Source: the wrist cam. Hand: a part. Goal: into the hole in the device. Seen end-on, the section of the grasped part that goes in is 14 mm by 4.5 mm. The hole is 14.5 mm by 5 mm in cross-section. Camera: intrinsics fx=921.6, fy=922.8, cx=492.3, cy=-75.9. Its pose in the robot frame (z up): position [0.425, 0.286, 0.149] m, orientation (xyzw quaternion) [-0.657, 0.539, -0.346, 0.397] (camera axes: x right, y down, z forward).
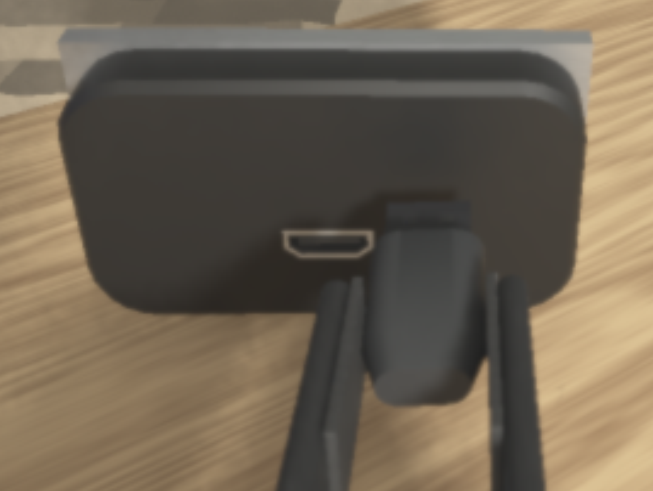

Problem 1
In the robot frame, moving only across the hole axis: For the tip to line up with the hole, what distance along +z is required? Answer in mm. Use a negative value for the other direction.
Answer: -14
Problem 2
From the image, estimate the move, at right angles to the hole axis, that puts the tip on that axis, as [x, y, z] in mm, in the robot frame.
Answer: [-3.9, 18.2, -13.7]
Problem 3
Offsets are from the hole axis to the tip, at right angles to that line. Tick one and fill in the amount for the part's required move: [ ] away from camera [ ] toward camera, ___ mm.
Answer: Away from camera, 16 mm
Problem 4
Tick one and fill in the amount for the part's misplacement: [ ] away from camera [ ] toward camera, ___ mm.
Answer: Toward camera, 16 mm
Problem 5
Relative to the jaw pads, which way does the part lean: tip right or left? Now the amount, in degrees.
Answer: 0°
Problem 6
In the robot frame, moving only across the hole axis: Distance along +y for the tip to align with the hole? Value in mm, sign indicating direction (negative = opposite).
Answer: 18
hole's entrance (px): (328, 244)
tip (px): (429, 210)
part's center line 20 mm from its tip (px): (426, 306)
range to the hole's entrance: 18.0 cm
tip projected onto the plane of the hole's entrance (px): (430, 185)
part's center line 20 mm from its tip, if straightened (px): (426, 306)
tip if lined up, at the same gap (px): (324, 270)
